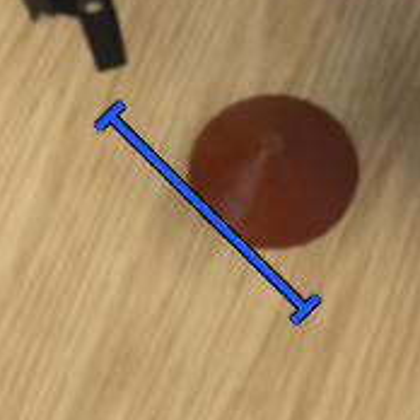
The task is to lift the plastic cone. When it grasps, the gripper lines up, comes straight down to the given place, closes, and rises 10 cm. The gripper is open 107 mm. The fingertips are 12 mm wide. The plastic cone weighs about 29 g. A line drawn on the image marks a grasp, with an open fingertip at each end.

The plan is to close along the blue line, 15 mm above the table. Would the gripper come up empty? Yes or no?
Yes
